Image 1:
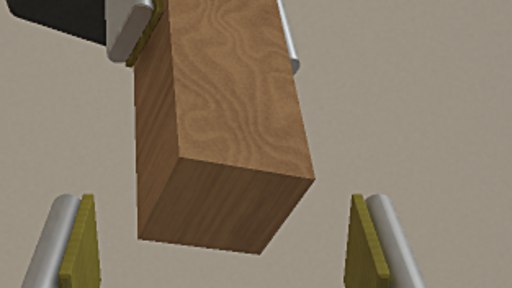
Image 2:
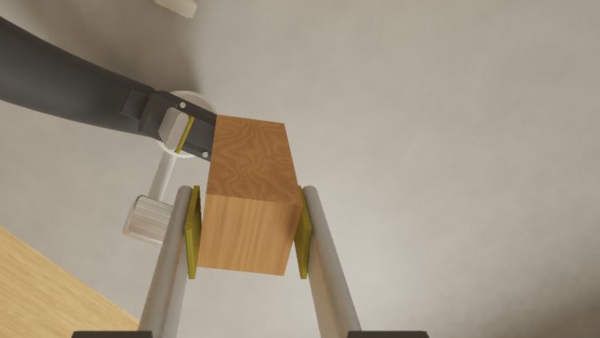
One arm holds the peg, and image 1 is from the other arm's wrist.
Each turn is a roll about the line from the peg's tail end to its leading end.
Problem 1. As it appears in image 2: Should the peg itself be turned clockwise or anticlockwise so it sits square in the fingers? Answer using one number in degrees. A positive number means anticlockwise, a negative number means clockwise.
+8
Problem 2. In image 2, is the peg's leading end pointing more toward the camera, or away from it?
Away
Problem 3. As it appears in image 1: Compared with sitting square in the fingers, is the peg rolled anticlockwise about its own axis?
Yes
